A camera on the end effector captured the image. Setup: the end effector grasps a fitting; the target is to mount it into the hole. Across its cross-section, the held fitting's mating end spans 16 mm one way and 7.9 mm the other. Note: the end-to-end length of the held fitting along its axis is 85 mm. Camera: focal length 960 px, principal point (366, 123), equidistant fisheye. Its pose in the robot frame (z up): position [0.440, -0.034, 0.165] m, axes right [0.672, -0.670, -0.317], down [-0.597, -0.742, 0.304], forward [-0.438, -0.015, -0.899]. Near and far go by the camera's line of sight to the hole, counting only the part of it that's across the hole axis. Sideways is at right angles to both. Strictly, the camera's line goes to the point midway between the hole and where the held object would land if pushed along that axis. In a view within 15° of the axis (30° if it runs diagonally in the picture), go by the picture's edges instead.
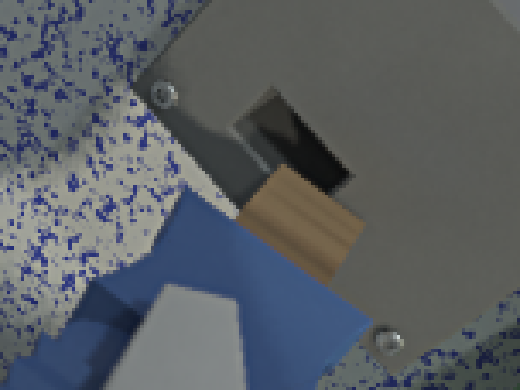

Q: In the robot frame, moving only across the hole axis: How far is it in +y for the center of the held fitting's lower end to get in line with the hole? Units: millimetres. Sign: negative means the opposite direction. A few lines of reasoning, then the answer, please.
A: Move down in the image ≈ -9.3 mm, along [0.03, -1.00, 0.00]
Move away from the camera ≈ -3.6 mm, along [-1.00, -0.03, 0.00]
y: -9.3 × -1.0 + -3.6 × -0.03 = 9.4 mm
Answer: 9.4
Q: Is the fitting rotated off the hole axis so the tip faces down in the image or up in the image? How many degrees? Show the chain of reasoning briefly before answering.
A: Tip at (312, 209)
20 mm back along its center line: (265, 273)
If it were straight, that would be at (260, 263)
The difference has a component of 10.3 px down in the image
At about 7.12 px/mm, that's 10.3 / 7.12 = 1.4 mm
Its tail end leans asin(1.4 / 20) = 4° that way, so its tip points up in the image
Answer: Up, 4°
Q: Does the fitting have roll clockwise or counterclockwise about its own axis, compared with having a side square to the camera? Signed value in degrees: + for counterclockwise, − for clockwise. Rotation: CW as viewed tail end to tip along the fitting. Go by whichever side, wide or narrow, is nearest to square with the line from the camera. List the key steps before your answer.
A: Across its tip, its midline runs from (273, 181) to (352, 237)
Square to the camera, that would run from (274, 180) to (351, 238)
So it's rolled about 1° counterclockwise
Answer: 1
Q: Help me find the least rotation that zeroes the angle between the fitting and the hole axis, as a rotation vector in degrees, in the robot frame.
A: [-4, 2, 0]
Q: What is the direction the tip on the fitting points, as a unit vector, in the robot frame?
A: [0.04, 0.07, -1.00]
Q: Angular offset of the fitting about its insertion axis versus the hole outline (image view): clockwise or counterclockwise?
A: counterclockwise
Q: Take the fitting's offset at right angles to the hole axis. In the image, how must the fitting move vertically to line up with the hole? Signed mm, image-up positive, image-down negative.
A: +9.3 mm
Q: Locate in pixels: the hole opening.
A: (288, 151)
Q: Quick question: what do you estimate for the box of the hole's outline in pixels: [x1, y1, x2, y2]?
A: [230, 88, 349, 212]
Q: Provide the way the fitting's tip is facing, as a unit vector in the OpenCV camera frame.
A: [0.29, -0.38, 0.88]
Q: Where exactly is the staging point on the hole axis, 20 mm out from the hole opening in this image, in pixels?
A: (232, 198)
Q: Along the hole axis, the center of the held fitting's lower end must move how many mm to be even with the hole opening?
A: 0.8 mm
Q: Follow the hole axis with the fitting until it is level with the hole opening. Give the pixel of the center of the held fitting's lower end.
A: (314, 207)
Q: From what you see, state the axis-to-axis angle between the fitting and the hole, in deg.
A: 5°
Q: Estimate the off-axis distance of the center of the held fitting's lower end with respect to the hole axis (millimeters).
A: 10.0 mm
